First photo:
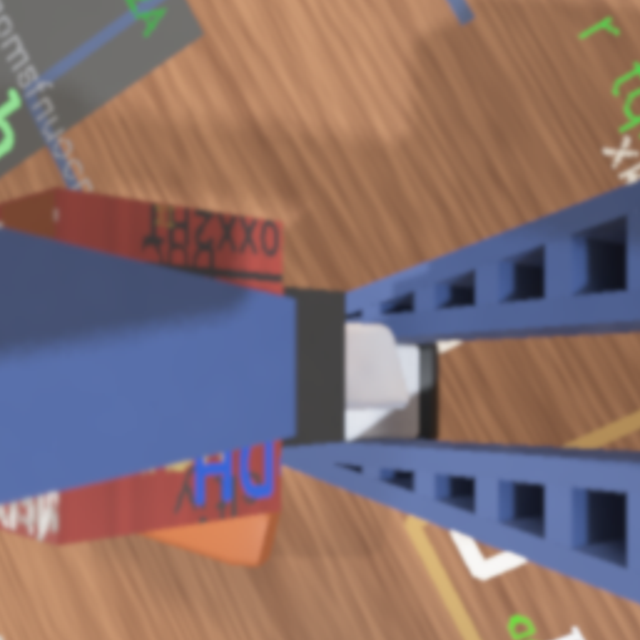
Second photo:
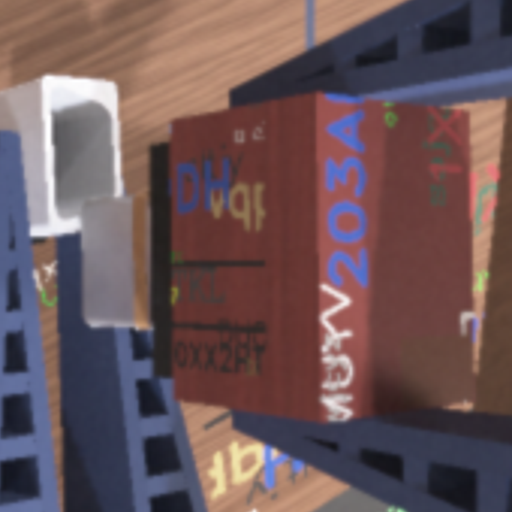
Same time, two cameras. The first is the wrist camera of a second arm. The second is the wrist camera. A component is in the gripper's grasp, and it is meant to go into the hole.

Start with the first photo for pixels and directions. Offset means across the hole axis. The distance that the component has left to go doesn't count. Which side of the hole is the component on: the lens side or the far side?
the lens side
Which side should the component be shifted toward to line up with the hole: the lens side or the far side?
the far side
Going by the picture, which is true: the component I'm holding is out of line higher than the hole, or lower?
higher
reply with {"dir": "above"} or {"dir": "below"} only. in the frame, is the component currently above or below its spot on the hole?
{"dir": "above"}
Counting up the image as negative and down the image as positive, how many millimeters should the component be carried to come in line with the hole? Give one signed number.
+4.0 mm
